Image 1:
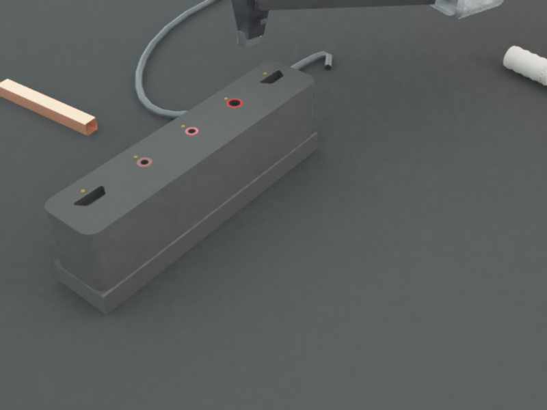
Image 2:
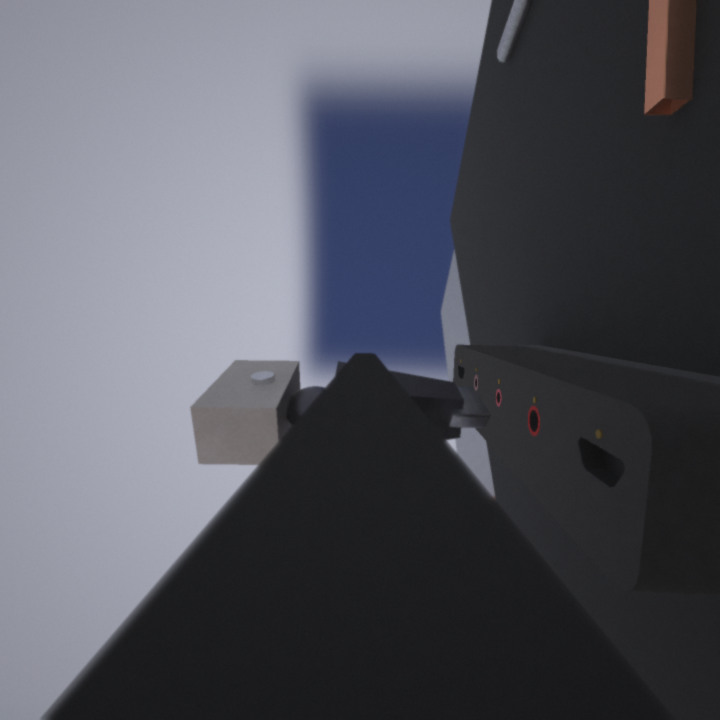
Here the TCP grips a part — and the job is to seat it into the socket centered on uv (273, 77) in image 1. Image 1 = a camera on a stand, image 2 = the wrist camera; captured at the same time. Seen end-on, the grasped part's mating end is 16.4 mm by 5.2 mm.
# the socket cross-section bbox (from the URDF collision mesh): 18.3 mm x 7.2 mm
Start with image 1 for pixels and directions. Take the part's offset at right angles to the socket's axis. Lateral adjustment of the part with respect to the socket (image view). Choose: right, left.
Right

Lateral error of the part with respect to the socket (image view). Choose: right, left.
Left

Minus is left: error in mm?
-13.1 mm

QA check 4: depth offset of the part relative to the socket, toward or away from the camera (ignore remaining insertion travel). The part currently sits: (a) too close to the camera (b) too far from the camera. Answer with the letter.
a

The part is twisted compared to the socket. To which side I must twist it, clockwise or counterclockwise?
Counterclockwise

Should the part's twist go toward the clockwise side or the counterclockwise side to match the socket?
counterclockwise

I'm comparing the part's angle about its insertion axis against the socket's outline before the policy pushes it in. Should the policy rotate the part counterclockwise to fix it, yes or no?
Yes.

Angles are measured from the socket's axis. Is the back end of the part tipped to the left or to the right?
right

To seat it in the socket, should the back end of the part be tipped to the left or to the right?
left
